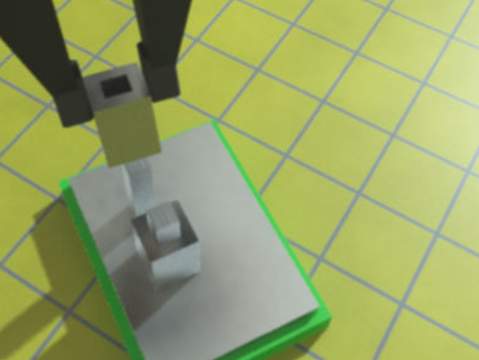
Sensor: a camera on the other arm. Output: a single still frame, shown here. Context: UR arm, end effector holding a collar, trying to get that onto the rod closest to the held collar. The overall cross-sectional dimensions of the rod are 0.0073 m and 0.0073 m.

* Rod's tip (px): (135, 160)
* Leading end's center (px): (129, 142)
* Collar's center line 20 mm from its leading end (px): (117, 90)
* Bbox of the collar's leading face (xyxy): [98, 118, 162, 169]
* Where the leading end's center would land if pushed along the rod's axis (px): (133, 164)

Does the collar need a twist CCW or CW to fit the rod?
It needs a 7° twist CCW.

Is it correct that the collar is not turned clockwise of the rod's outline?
No

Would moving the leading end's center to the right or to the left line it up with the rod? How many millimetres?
Right, 0.6 mm

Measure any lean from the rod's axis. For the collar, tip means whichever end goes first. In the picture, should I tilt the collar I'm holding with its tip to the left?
Yes

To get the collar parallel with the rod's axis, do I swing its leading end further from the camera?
Yes

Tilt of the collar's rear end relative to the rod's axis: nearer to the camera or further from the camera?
Further

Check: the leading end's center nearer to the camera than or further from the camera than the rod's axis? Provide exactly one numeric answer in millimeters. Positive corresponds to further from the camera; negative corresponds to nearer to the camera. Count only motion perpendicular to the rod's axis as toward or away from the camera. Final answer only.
-1.5

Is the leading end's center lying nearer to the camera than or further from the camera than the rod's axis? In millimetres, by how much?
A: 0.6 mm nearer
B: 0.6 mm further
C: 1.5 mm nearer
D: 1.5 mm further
C
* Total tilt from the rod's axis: 12°
